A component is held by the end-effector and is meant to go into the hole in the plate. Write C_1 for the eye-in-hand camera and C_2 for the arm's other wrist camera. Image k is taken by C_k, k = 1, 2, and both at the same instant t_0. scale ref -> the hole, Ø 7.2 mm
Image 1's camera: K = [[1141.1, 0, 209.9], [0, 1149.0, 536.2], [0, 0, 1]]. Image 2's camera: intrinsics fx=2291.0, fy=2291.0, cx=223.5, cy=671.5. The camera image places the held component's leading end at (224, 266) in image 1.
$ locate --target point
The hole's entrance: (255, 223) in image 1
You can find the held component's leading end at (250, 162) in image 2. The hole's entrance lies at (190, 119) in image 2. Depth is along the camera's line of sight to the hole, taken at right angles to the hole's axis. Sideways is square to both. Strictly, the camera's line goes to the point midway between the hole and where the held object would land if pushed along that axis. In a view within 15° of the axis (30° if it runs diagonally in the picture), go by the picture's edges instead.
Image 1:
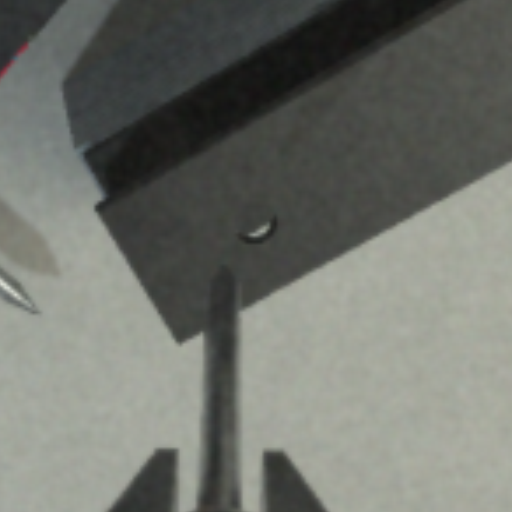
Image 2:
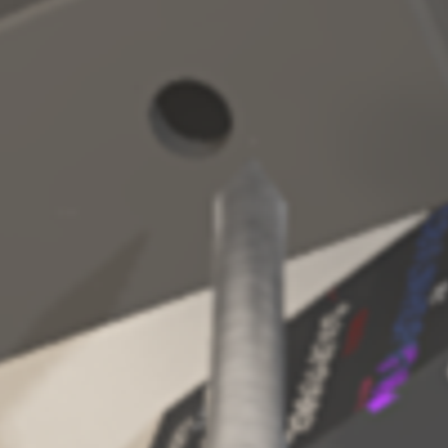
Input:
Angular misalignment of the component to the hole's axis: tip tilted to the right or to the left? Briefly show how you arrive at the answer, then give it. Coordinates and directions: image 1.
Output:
Tip at (224, 266)
50 mm back along its center line: (220, 450)
If it were straight, that would be at (295, 442)
The difference has a component of 71.5 px to the left
At about 8.25 px/mm, that's 71.5 / 8.25 = 8.7 mm
Its tail end leans asin(8.7 / 50) = 10° that way, so its tip points to the right
=> right

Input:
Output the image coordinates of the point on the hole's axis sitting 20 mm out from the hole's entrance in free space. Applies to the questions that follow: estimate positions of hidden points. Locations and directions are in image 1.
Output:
(282, 277)

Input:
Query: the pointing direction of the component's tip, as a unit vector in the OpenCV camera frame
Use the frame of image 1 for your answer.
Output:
[0.02, -0.63, 0.78]

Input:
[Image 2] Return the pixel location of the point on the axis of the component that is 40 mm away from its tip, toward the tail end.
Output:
(245, 443)

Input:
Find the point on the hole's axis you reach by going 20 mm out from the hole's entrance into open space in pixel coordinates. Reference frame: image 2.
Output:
(135, 236)

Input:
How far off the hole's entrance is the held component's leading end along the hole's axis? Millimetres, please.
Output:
10.4 mm

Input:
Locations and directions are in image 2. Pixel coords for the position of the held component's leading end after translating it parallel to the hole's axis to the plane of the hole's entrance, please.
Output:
(275, 103)

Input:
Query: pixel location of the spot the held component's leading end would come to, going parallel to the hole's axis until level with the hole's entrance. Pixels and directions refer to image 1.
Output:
(212, 238)
